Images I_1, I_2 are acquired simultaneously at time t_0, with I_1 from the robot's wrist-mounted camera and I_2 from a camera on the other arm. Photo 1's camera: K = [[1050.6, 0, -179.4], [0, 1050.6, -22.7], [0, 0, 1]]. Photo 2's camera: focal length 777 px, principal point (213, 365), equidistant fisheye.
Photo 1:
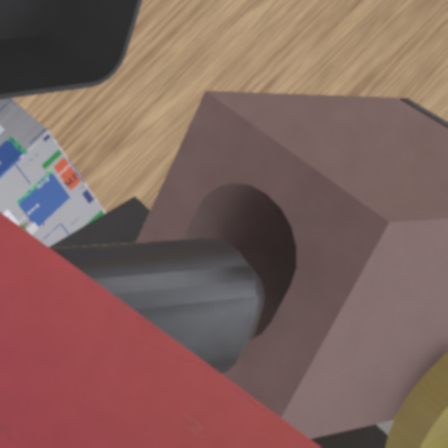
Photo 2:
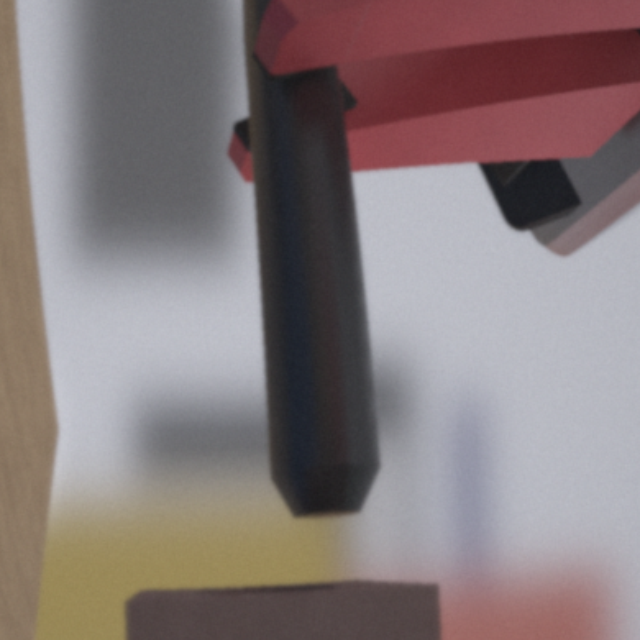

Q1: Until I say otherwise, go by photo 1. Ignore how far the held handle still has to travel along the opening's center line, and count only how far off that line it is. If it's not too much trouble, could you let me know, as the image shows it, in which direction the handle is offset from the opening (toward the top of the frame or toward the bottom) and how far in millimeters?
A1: Toward the bottom of the frame, 4.0 mm

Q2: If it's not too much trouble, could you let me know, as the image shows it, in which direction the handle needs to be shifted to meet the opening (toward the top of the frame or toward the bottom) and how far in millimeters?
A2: Toward the top of the frame, 4.0 mm

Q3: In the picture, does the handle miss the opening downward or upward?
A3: It misses downward in the picture.

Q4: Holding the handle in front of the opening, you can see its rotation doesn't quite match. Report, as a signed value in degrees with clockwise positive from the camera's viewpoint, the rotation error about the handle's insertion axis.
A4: -10 degrees

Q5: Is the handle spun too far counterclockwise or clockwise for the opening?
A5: Counterclockwise

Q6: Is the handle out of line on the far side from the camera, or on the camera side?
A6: On the camera side, 4.8 mm.

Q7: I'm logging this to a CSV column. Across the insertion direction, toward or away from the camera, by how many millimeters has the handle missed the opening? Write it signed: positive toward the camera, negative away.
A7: 4.8

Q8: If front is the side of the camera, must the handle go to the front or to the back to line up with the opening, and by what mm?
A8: To the back, 4.8 mm.

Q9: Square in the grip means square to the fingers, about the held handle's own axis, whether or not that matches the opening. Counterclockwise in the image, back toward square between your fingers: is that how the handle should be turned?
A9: No

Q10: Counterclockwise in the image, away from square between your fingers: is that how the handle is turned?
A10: Yes

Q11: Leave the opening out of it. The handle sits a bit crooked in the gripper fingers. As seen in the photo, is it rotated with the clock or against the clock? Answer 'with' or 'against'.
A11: against
